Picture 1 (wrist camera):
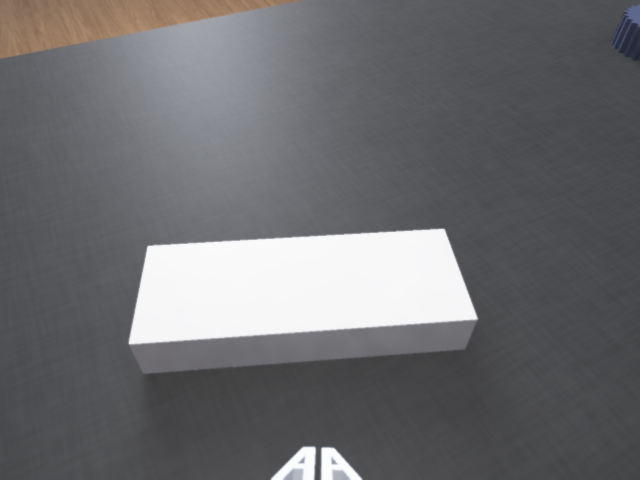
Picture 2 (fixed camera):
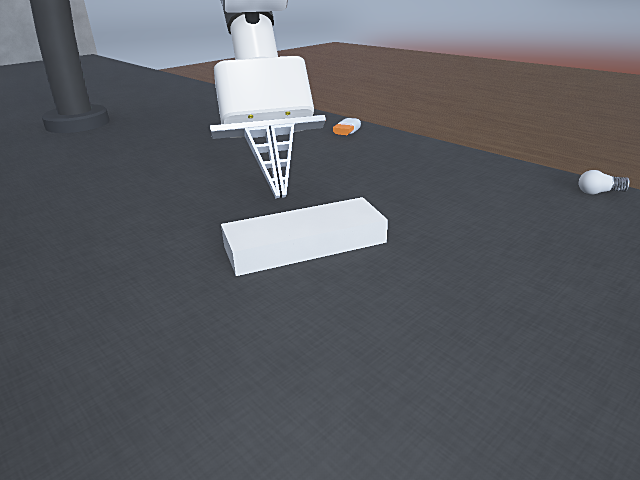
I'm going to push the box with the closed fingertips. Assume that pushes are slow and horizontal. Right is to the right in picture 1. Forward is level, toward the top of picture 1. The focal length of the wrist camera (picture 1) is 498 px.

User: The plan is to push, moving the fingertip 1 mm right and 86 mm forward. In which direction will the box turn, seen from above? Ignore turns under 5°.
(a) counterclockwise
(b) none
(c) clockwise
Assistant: a

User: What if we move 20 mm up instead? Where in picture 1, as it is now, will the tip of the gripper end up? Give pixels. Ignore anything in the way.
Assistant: (318, 433)

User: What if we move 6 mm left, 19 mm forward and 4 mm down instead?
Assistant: (300, 403)

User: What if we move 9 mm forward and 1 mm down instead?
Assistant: (317, 430)

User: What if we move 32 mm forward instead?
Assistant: (318, 364)

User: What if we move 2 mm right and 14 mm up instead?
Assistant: (325, 442)

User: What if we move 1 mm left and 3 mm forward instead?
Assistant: (315, 448)

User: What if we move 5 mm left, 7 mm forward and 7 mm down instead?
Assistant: (302, 444)
